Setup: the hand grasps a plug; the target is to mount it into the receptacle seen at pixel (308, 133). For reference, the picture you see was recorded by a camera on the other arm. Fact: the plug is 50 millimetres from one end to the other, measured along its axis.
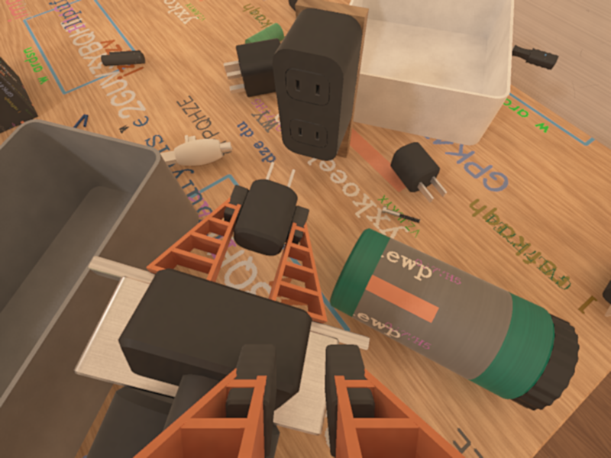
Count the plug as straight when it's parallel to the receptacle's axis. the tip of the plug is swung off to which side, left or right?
left

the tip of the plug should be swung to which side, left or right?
right

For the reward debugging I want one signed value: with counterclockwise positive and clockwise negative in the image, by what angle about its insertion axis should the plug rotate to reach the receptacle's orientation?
16°

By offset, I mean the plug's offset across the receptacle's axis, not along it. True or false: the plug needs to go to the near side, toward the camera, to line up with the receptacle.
False

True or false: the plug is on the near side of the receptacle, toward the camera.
True

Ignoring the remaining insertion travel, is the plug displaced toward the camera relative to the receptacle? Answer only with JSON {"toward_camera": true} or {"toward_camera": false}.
{"toward_camera": true}
